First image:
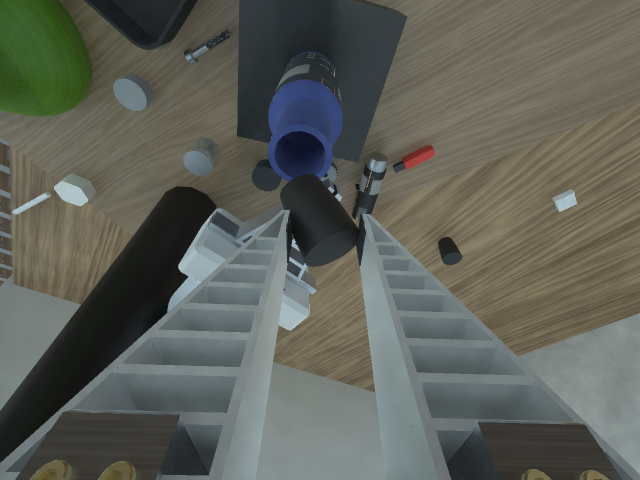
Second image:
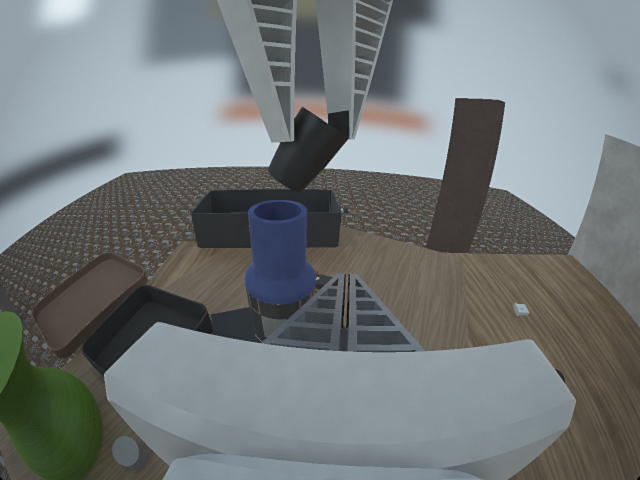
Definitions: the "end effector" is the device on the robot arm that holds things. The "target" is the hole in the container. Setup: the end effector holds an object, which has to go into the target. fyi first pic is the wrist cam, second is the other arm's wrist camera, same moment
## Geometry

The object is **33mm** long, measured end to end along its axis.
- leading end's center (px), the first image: (300, 190)
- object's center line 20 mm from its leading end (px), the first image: (319, 224)
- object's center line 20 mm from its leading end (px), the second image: (309, 145)
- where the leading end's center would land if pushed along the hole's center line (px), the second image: (285, 214)
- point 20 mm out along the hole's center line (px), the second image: (276, 173)
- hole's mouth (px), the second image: (277, 210)
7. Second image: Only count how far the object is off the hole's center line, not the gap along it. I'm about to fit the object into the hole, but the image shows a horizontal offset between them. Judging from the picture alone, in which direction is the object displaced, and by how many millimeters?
Right, 4 mm.
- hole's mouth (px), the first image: (300, 156)
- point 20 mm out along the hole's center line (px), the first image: (297, 178)
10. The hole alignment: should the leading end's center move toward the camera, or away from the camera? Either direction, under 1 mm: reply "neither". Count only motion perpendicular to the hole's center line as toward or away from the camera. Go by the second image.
away
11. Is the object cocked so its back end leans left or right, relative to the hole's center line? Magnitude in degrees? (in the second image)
32° right
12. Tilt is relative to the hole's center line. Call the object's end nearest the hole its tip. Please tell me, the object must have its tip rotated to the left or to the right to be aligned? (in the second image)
To the right.
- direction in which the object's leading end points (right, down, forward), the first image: [-0.44, -0.79, 0.42]
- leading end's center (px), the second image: (285, 179)
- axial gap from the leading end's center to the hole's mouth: 18 mm
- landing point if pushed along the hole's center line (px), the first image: (303, 169)
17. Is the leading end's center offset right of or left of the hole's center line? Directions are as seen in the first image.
right
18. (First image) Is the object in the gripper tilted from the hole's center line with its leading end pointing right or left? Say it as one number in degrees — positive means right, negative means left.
-30
